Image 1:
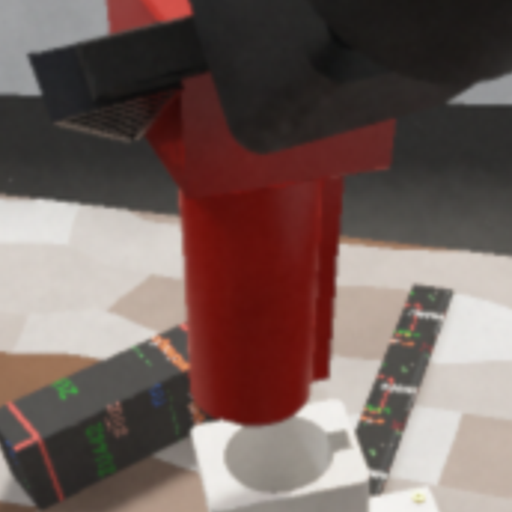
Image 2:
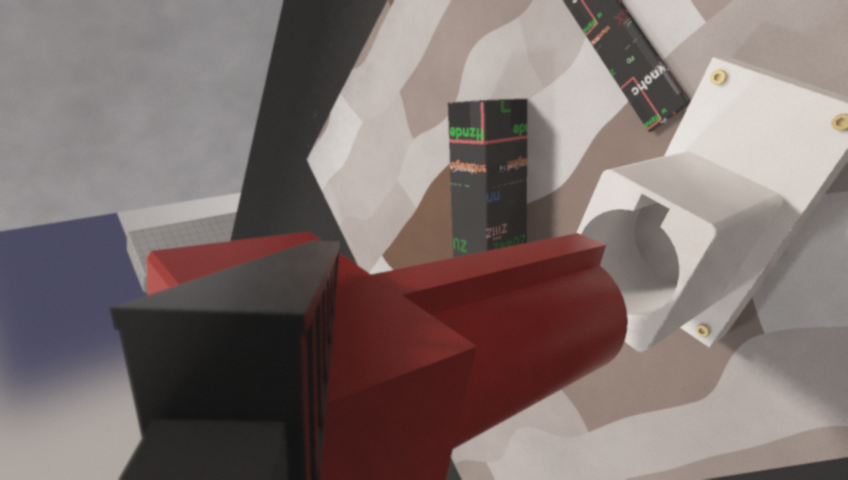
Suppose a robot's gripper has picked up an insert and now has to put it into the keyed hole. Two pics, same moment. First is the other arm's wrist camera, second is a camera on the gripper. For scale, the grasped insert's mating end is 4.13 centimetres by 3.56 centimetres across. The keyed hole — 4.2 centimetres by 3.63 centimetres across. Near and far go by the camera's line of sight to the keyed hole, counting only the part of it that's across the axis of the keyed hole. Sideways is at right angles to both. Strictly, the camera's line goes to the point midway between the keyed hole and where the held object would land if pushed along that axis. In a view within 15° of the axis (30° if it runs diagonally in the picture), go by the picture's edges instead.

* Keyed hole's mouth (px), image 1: (279, 452)
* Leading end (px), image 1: (251, 386)
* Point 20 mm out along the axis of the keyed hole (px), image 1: (273, 405)
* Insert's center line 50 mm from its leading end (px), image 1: (250, 231)
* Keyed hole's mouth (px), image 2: (624, 262)
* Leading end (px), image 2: (570, 311)
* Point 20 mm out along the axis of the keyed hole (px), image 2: (590, 278)
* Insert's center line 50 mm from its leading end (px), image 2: (453, 356)
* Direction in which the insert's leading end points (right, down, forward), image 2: [0.74, -0.12, 0.67]
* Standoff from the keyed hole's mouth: 31.7 mm
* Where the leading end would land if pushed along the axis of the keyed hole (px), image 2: (625, 283)
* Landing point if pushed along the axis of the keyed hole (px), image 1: (262, 464)

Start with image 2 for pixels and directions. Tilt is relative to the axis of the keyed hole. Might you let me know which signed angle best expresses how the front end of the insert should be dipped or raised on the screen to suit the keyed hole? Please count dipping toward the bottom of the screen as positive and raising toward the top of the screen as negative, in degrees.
-4°

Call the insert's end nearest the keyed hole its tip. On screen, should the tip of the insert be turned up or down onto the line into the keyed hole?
up

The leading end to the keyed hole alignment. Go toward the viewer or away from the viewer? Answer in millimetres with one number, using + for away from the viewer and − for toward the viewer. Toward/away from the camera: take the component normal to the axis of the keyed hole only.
-3.5

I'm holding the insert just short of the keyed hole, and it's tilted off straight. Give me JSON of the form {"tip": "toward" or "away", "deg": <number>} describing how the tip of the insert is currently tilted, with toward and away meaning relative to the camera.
{"tip": "away", "deg": 5}

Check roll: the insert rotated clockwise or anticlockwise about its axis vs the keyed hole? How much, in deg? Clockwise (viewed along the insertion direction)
Anticlockwise, 11 degrees

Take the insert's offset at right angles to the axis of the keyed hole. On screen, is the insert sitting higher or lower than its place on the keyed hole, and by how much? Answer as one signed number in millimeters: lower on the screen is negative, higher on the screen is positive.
-6.4 mm

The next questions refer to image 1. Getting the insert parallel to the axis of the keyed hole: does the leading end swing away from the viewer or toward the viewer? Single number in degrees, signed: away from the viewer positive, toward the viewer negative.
1

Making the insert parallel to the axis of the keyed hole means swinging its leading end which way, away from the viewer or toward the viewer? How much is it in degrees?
Away, 1 degree
